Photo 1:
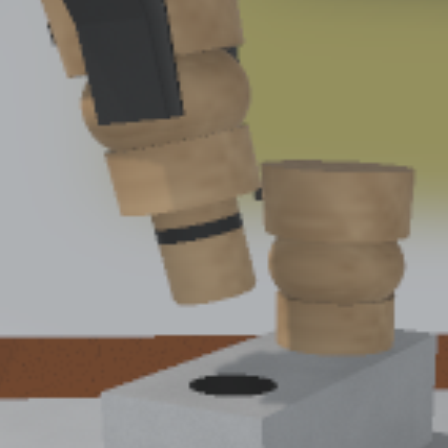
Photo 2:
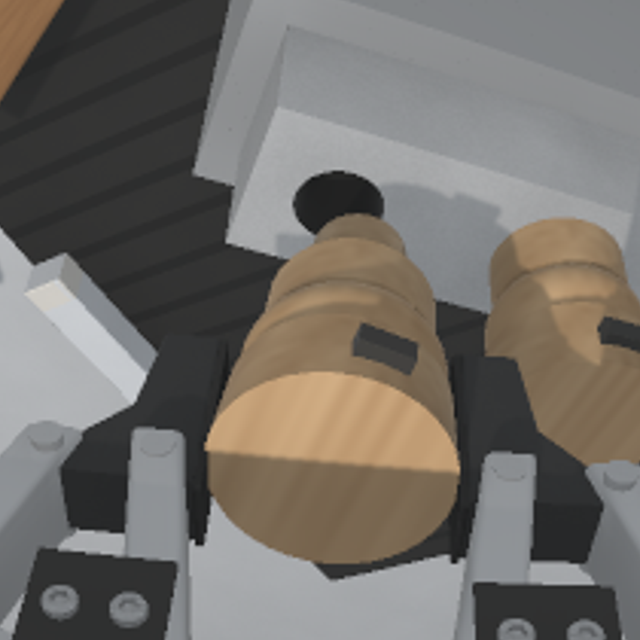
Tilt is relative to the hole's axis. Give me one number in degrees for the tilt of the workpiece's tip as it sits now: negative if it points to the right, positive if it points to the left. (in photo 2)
-3.1°
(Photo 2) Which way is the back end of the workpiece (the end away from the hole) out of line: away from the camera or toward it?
Toward it
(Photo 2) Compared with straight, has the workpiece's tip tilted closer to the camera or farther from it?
Farther from the camera.
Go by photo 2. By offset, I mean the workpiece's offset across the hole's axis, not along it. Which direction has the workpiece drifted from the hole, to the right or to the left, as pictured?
It has drifted to the right.
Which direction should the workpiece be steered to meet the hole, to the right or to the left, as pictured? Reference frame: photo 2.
It should be steered to the left.
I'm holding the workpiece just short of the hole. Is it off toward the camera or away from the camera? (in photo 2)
It's off toward the camera.
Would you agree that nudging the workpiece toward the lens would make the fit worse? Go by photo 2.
Yes
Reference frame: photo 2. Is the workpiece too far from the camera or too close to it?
Too close to the camera, by 4.2 mm.
